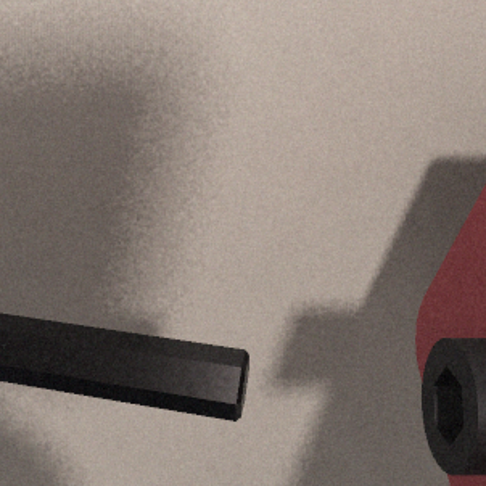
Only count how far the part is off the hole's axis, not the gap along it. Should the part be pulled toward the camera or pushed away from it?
pulled
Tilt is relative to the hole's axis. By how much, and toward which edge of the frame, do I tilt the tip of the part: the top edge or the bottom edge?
9° toward the top edge
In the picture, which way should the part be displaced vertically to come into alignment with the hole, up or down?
Down
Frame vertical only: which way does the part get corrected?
Toward the bottom
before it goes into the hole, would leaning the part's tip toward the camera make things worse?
yes
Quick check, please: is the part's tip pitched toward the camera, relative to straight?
Yes
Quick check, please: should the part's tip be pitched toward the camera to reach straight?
No
